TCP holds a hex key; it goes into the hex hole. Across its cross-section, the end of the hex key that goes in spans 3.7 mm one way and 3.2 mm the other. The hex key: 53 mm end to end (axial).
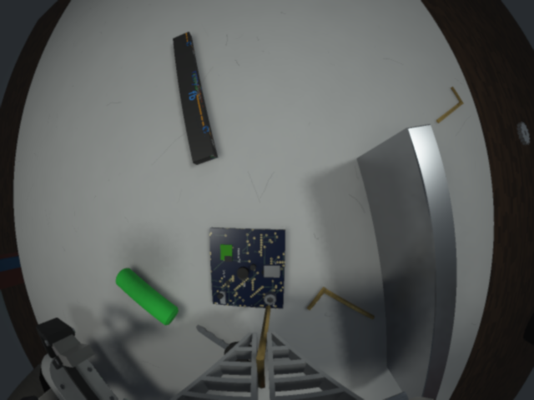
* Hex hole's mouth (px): [270, 300]
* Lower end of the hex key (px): [268, 307]
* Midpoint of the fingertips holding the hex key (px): [262, 335]
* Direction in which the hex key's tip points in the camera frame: [0.07, 0.01, 1.00]
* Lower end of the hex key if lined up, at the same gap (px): [269, 304]
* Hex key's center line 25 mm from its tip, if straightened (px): [265, 328]
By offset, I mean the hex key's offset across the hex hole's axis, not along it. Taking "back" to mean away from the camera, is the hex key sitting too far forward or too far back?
too far back
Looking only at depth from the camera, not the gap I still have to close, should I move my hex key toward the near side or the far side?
Toward the near side.
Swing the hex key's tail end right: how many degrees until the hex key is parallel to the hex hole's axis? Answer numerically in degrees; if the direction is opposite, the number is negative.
0
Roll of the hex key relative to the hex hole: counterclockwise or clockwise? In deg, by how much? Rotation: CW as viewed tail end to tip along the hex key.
Can't tell exactly from this view: probably between 24° clockwise and 24° counterclockwise. I'd look again from closer, or from another side.
